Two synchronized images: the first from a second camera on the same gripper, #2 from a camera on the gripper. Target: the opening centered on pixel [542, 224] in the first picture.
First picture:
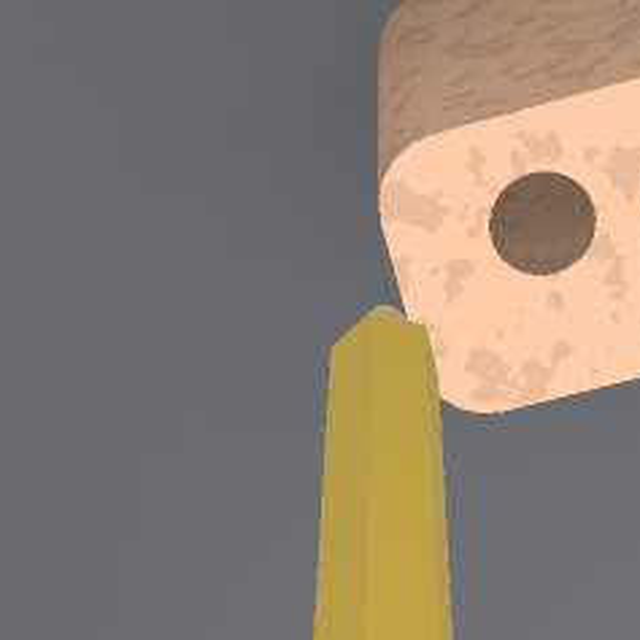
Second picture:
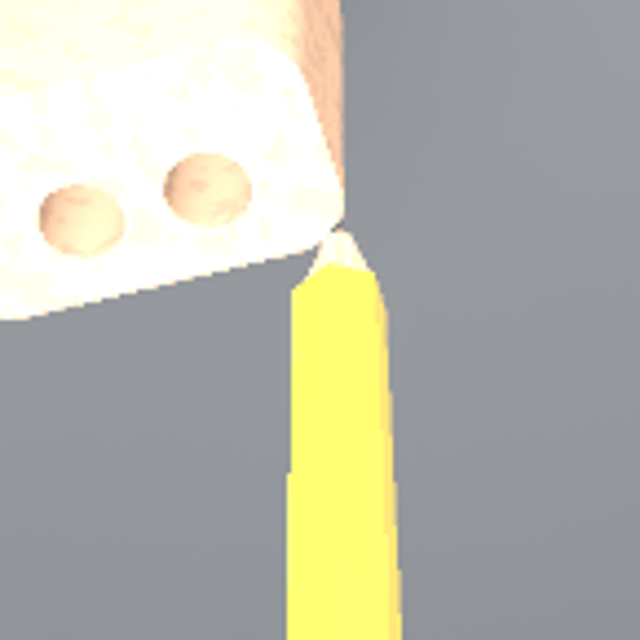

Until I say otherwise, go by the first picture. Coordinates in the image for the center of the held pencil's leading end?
(385, 307)

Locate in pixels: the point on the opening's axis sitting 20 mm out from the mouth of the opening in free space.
(559, 321)

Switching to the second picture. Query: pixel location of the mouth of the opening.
(207, 190)

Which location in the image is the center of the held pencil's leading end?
(338, 224)

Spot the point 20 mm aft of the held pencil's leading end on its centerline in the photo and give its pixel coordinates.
(340, 362)

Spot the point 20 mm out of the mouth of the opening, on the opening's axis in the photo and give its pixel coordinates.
(194, 310)

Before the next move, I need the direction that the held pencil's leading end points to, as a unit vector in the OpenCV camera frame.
[-0.03, -0.54, 0.84]

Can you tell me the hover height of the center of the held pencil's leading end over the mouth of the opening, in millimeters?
11

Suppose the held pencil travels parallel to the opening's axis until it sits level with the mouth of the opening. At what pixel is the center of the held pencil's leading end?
(338, 164)

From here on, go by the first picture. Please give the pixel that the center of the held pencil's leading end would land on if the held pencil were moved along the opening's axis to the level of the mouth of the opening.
(384, 257)

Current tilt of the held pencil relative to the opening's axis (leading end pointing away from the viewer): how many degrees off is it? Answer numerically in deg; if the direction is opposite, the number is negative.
2

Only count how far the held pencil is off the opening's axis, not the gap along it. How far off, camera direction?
1 mm too far from the camera.

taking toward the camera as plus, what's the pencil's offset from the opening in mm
-1 mm
